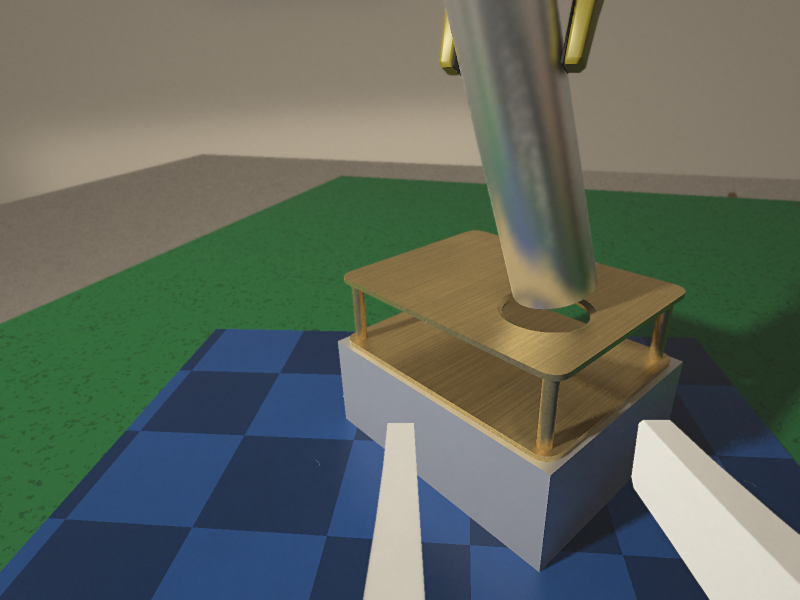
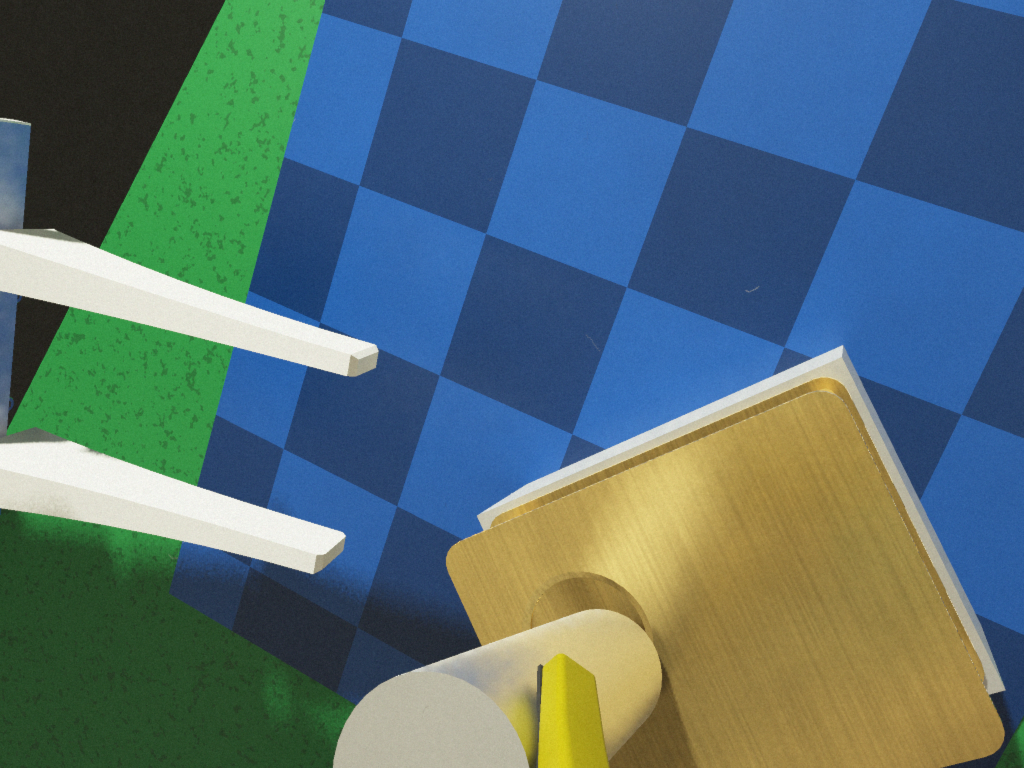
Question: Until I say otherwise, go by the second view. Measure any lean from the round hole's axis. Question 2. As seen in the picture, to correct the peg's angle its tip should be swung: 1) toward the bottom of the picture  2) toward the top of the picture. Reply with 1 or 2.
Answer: 2
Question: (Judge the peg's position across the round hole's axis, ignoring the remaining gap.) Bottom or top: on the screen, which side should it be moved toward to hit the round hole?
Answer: top
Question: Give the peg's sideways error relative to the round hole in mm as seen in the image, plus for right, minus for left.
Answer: +5 mm
